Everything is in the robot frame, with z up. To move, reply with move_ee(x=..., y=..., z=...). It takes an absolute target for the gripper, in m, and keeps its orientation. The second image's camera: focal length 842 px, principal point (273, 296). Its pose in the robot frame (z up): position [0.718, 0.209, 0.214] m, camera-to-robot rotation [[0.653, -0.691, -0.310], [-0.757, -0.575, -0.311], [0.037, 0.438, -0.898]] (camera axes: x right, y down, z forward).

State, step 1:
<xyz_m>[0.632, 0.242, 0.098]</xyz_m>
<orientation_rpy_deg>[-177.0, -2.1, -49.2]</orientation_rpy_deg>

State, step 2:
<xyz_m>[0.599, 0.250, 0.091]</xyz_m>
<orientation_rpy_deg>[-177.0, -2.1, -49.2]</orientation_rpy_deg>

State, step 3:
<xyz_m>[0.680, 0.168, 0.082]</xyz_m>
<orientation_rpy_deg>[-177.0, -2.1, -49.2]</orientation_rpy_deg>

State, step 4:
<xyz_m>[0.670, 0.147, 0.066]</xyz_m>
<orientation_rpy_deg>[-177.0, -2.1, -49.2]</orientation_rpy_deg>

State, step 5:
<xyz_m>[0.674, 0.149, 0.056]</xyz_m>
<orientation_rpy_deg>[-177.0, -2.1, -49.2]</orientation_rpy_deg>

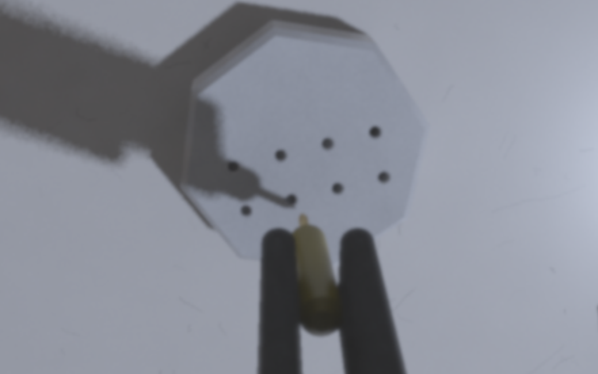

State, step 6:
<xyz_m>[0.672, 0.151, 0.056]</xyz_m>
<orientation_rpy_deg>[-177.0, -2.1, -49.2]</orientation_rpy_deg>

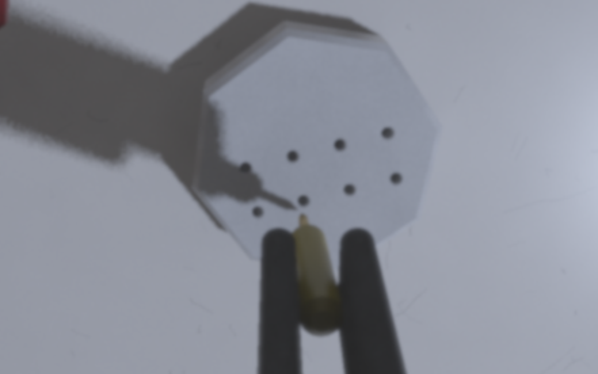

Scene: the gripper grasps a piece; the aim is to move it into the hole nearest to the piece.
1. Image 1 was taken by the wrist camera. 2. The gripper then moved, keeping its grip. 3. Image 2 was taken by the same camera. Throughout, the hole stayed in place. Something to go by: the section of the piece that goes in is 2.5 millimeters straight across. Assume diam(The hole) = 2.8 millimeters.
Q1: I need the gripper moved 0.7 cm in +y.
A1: move_ee(x=0.672, y=0.158, z=0.056)
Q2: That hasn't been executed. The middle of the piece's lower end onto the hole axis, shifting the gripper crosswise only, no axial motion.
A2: move_ee(x=0.674, y=0.153, z=0.056)
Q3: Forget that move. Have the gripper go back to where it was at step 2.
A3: move_ee(x=0.599, y=0.250, z=0.091)
